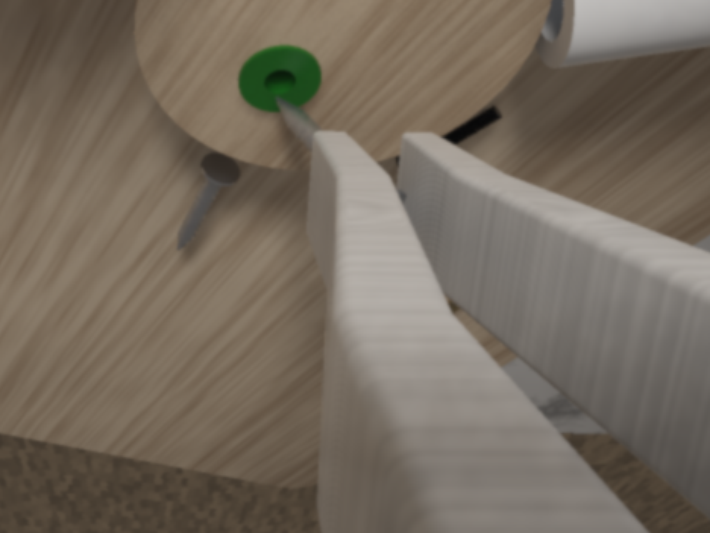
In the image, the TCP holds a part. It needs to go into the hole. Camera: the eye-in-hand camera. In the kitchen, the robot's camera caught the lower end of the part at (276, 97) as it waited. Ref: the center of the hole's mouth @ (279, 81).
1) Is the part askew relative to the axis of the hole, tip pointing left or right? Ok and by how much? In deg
left, 28°

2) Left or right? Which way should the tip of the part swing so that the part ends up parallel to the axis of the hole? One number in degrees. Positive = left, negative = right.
-28

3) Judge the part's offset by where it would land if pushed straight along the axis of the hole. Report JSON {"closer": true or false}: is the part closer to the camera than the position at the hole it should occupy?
{"closer": false}

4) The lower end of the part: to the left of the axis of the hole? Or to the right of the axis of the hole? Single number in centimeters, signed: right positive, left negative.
-0.1

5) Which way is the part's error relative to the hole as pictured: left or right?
Left

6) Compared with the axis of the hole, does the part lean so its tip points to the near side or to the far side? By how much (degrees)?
near side, 9°

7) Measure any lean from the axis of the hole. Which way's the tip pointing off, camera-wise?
Toward the camera.

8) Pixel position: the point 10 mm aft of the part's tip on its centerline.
(303, 127)

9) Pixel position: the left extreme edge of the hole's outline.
(264, 84)

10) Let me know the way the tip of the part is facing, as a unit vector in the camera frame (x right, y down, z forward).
[-0.49, -0.68, 0.55]

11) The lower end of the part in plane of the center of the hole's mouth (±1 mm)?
yes

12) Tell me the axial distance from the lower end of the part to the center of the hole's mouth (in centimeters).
0.0 cm

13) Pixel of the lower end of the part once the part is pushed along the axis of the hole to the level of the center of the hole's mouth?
(276, 96)

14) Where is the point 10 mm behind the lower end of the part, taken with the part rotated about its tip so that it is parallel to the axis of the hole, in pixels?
(281, 130)
